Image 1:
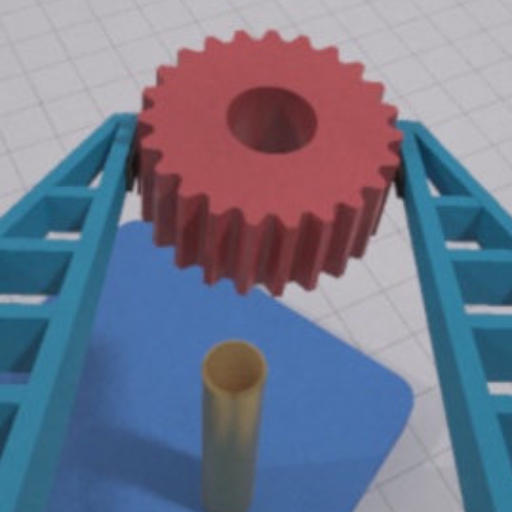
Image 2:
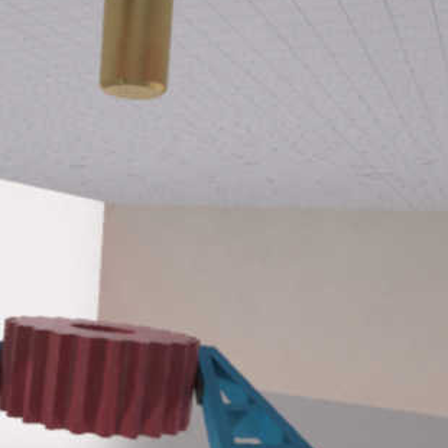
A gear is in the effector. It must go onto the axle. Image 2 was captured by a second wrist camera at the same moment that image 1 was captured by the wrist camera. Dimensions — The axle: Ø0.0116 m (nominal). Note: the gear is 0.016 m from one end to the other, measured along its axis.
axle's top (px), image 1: (234, 366)
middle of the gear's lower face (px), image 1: (260, 192)
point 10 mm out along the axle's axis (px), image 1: (236, 338)
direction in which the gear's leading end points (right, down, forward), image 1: [-0.12, 0.66, 0.74]
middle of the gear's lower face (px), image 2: (103, 328)
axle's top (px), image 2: (132, 92)
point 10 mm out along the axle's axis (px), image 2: (128, 153)
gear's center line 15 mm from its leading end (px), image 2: (94, 407)
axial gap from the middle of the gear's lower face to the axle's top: 40.9 mm
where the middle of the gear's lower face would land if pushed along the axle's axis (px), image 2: (117, 100)
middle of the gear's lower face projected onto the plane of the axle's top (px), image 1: (249, 332)
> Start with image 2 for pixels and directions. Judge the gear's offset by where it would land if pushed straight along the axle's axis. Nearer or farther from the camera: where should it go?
nearer
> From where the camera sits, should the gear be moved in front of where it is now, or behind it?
in front
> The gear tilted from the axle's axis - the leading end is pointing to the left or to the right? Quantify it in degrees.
right, 3 degrees
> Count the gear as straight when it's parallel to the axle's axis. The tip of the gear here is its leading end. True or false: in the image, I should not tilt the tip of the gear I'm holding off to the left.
False
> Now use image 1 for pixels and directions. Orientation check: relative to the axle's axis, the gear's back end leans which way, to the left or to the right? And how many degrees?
right, 3 degrees
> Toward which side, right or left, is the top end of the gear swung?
right
